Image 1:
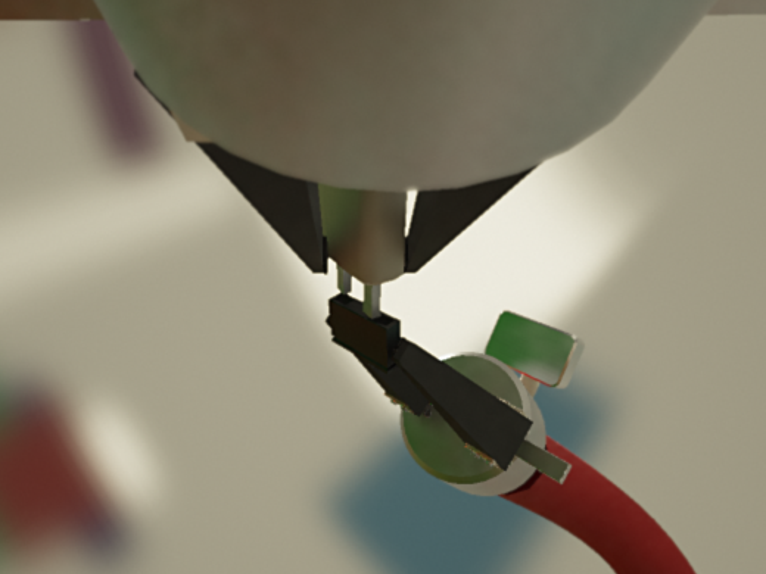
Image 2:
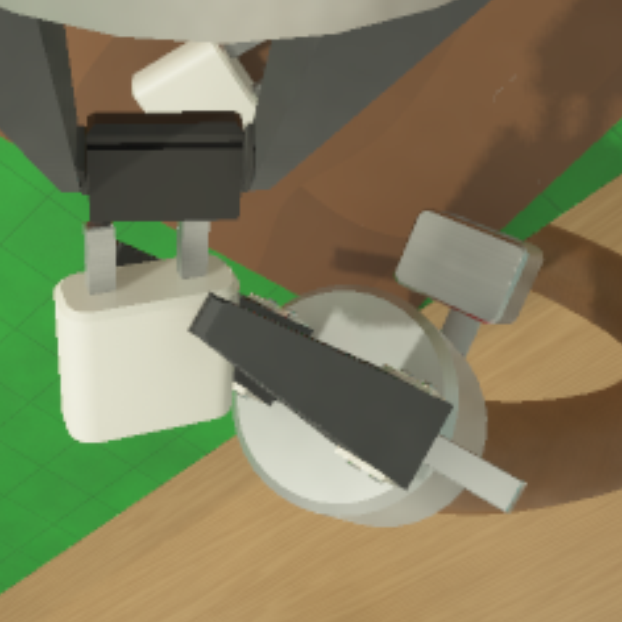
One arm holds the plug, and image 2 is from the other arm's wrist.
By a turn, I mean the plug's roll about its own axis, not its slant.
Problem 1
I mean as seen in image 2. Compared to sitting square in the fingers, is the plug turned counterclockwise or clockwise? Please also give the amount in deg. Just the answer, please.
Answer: clockwise, 29°
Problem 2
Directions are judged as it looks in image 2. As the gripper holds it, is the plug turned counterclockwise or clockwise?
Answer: clockwise
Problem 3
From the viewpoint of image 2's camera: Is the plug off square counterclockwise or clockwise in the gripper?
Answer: clockwise
